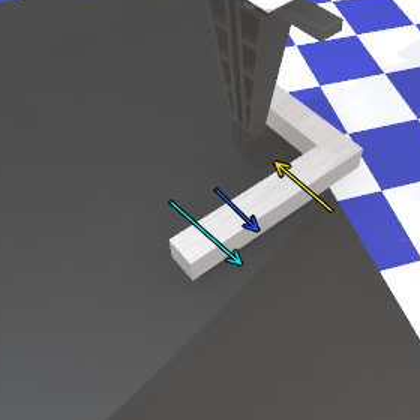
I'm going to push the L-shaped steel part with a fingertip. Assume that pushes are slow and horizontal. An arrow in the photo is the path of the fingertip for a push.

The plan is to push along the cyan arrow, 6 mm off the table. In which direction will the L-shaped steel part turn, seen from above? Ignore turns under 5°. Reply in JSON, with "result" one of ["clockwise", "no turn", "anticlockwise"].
{"result": "anticlockwise"}
